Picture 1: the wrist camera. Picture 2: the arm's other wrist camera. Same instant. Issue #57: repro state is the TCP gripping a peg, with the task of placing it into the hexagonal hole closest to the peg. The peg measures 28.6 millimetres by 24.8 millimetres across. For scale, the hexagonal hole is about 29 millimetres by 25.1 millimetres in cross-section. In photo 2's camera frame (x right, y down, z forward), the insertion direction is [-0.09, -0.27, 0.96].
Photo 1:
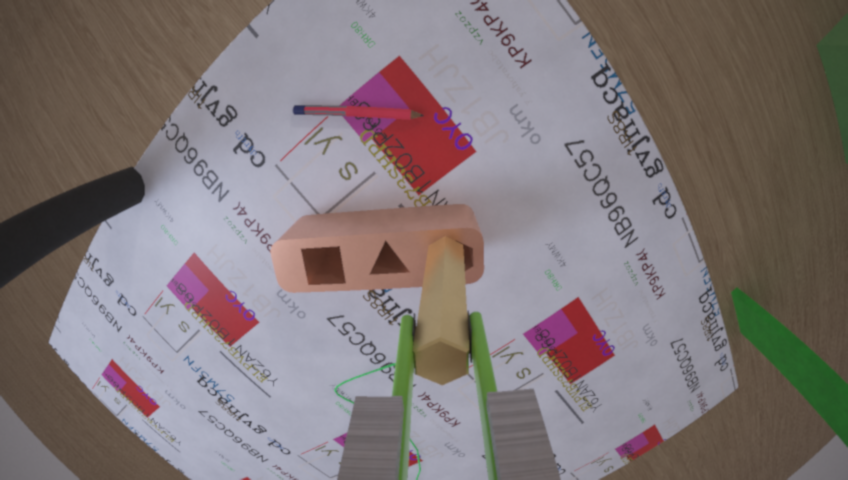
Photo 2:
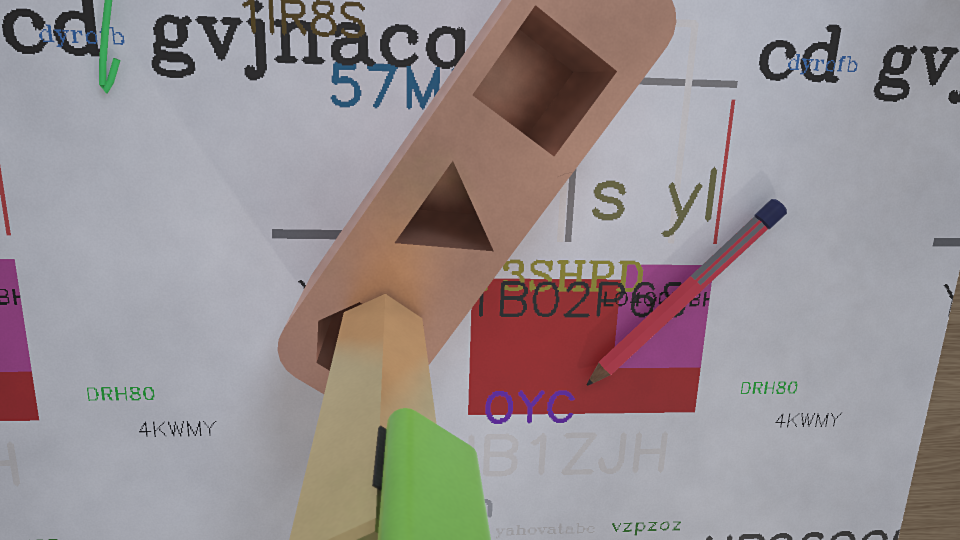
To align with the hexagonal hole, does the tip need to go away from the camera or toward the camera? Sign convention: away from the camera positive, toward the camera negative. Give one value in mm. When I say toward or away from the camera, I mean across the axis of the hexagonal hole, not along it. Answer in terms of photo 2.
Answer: 4.7

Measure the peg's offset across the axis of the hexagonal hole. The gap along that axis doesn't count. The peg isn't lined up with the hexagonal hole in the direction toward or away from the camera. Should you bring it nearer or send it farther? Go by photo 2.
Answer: Farther
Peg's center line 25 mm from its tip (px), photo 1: (445, 268)
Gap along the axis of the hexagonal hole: 0.7 mm
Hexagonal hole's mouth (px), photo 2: (356, 344)
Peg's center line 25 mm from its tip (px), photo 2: (380, 363)
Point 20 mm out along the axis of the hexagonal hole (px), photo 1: (458, 270)
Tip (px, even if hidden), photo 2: (381, 335)
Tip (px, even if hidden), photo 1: (446, 253)

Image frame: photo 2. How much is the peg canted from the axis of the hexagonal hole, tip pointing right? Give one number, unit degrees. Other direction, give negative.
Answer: -1

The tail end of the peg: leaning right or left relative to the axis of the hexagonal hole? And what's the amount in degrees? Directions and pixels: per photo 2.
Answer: Right, 1°

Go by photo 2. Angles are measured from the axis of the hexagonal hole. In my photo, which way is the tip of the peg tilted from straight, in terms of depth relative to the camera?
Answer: Away from the camera

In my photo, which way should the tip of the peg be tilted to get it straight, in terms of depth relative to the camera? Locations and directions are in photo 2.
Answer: Toward the camera
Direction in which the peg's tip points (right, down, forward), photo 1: [0.07, -0.36, 0.93]

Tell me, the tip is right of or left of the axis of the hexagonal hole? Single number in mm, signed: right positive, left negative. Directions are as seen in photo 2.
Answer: 7.3

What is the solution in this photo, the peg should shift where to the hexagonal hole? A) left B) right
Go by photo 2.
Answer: A
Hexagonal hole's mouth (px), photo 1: (456, 258)
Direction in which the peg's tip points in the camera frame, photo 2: [-0.12, -0.23, 0.97]
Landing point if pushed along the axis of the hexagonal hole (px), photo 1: (446, 253)
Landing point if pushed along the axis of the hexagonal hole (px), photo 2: (381, 334)

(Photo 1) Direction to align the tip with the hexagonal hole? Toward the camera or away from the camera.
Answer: Away

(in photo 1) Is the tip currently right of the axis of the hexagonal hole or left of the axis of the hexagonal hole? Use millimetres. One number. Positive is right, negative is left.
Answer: -7.0

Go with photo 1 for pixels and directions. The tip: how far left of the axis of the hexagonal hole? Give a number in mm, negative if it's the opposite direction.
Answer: 7.0
